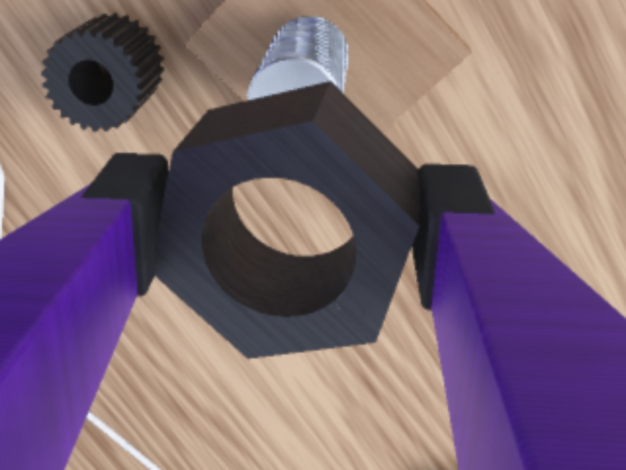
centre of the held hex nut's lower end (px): x=299, y=195
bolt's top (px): x=292, y=103
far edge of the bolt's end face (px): x=281, y=143
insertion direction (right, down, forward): [0.13, -0.43, 0.90]
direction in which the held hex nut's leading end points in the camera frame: [0.19, -0.43, 0.88]
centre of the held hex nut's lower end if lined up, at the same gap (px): x=261, y=194
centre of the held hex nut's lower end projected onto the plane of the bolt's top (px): x=321, y=104

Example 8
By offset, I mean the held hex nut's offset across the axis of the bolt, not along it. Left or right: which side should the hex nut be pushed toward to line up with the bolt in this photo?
left

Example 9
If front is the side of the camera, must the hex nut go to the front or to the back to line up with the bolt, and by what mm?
To the back, 1.6 mm.

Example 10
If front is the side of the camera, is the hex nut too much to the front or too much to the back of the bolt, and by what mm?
Too much to the front, 1.6 mm.

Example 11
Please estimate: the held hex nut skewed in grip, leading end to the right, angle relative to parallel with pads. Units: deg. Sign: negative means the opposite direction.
6

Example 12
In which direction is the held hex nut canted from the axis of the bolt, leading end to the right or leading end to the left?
right
